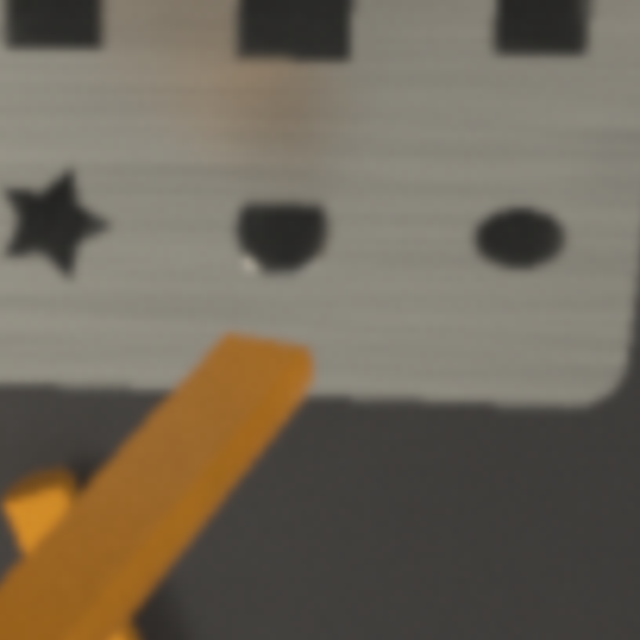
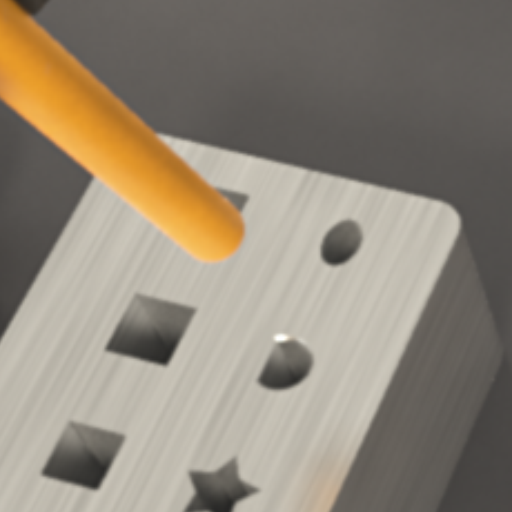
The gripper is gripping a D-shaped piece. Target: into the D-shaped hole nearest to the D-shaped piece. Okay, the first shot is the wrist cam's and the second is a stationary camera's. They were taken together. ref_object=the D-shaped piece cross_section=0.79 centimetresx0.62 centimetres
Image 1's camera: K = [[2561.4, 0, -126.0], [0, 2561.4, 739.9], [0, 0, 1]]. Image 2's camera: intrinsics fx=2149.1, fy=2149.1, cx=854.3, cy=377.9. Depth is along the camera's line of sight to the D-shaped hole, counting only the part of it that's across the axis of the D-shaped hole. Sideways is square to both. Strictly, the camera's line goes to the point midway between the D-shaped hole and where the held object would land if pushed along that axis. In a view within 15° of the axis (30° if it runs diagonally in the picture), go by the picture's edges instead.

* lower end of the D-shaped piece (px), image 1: (264, 365)
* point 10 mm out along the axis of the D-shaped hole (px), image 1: (277, 268)
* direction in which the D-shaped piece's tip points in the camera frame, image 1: [0.43, -0.48, 0.76]
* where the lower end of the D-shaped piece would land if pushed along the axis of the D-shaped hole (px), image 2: (281, 363)
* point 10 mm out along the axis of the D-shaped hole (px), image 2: (263, 325)
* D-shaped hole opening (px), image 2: (282, 363)
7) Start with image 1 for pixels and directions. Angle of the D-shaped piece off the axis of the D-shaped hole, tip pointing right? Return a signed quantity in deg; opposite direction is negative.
15
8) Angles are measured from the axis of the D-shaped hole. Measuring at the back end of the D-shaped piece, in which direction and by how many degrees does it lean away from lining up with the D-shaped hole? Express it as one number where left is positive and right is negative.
+15°
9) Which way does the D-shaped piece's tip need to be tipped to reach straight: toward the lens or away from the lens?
Away from the lens, by 3°.
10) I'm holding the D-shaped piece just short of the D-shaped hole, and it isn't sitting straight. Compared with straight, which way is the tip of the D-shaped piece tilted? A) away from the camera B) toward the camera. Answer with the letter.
B
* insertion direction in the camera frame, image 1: [0.18, -0.49, 0.85]
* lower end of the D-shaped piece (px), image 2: (214, 231)
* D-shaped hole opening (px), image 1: (282, 231)
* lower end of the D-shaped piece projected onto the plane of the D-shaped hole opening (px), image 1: (281, 230)
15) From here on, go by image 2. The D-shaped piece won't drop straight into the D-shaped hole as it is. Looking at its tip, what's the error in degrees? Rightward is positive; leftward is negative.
+10°
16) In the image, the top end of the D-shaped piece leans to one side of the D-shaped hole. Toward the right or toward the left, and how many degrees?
Toward the left, 10°
